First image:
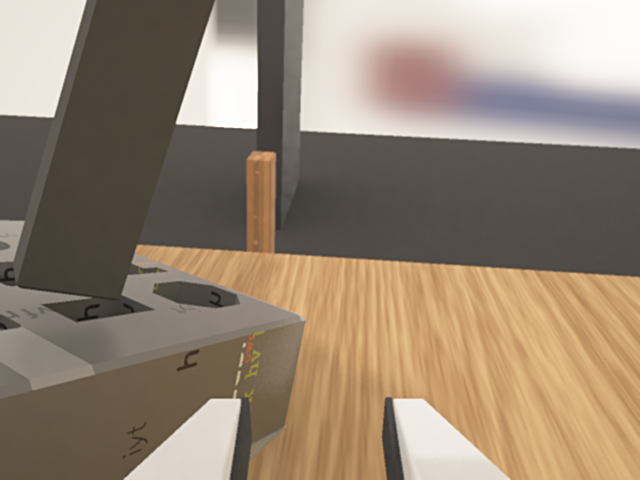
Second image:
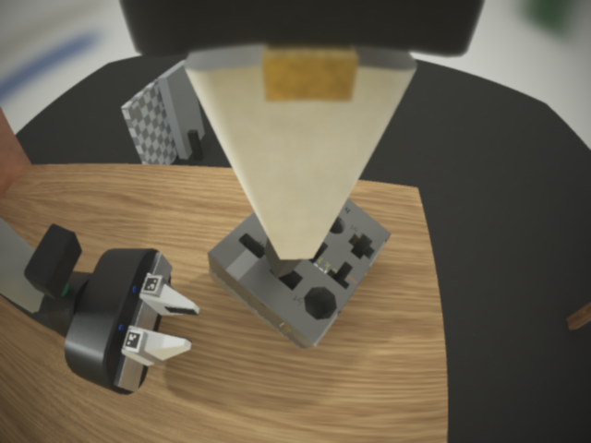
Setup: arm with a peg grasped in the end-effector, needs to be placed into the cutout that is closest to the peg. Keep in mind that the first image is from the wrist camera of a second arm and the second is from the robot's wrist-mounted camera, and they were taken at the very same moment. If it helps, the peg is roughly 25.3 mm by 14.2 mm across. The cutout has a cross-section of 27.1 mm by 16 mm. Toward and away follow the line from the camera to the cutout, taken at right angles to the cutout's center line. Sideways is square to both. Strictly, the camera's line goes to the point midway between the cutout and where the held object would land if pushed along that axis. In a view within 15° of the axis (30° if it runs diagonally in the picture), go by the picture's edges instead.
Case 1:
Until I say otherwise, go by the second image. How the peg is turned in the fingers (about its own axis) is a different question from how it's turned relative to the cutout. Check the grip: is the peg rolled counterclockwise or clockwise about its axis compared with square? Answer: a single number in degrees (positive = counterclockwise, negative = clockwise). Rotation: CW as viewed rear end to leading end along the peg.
+24
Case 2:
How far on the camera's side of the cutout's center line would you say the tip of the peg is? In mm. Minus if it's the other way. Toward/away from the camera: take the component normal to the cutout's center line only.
-2.3
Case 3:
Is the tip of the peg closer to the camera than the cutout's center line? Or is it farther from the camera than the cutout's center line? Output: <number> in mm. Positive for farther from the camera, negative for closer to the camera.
+2.3
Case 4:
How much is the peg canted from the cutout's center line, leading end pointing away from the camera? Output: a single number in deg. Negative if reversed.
+9
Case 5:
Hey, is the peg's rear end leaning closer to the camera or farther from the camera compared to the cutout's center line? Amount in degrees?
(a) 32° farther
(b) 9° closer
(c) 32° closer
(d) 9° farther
b
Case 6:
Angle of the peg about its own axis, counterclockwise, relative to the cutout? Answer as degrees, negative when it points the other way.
-26
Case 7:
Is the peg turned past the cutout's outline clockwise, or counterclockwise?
clockwise
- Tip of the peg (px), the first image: [65, 285]
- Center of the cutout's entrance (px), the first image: [100, 307]
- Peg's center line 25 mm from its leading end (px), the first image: [92, 197]
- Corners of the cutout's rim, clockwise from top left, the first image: [40, 304], [120, 294], [156, 309], [76, 322]
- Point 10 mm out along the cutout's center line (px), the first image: [106, 273]
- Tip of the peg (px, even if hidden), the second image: [277, 262]
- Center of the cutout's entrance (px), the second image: [286, 274]
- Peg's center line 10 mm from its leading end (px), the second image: [278, 259]
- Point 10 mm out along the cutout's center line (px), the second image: [288, 270]
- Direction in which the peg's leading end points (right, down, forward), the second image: [-0.17, 0.35, 0.92]
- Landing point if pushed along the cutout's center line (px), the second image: [275, 265]
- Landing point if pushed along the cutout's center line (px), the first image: [61, 312]
